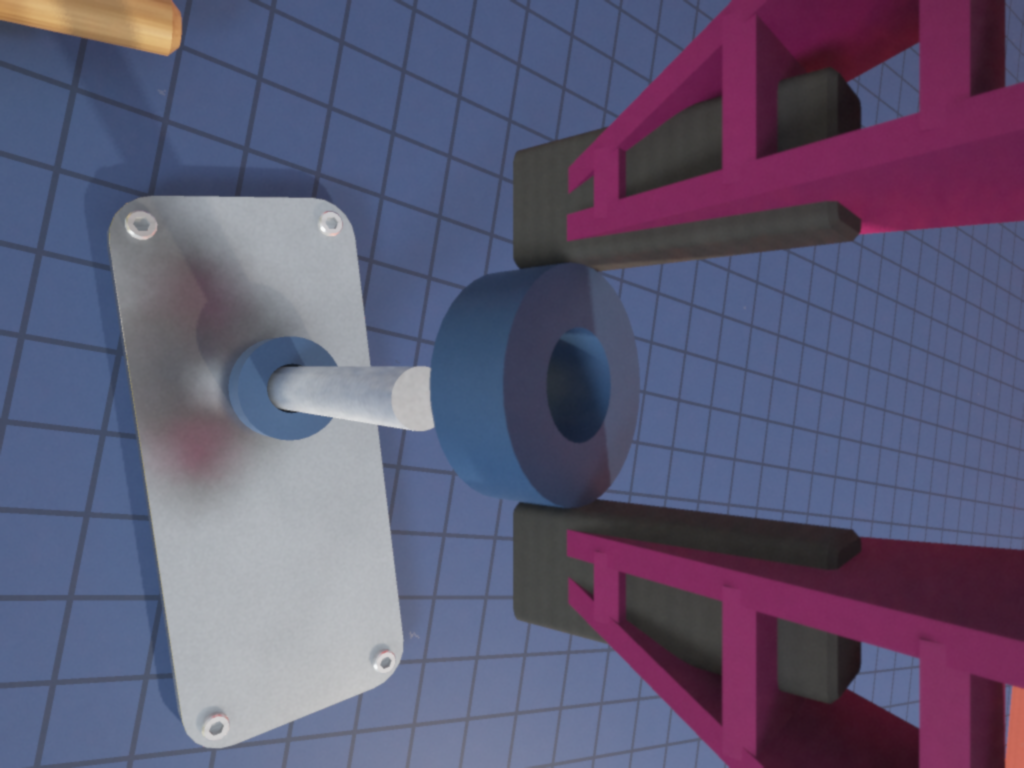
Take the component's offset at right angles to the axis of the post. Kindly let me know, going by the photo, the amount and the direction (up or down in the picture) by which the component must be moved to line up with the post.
Down, 2 mm
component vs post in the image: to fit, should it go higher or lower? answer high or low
low
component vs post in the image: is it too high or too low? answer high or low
high
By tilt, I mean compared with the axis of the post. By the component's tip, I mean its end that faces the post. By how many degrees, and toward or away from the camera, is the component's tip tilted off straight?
17 degrees, toward the camera.
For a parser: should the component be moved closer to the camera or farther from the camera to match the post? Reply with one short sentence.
It should be moved farther from the camera.
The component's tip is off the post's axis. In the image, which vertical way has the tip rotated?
Down
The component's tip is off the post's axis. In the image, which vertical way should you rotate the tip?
Up
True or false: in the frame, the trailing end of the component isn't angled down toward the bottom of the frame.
True
